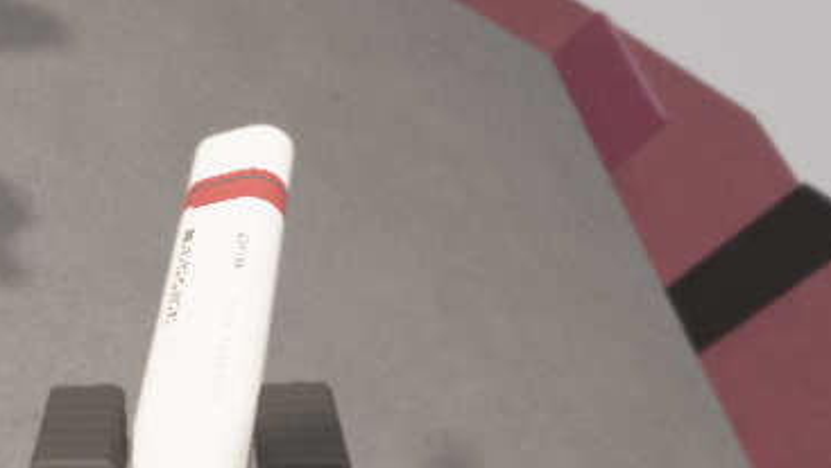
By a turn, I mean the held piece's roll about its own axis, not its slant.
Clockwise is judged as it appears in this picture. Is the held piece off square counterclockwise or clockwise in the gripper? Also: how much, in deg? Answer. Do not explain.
23 deg counterclockwise
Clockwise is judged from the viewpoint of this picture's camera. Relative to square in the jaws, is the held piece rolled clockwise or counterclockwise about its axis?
Counterclockwise
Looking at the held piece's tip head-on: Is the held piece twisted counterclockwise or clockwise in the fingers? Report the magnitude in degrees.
23 deg clockwise
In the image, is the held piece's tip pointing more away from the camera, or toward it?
Away
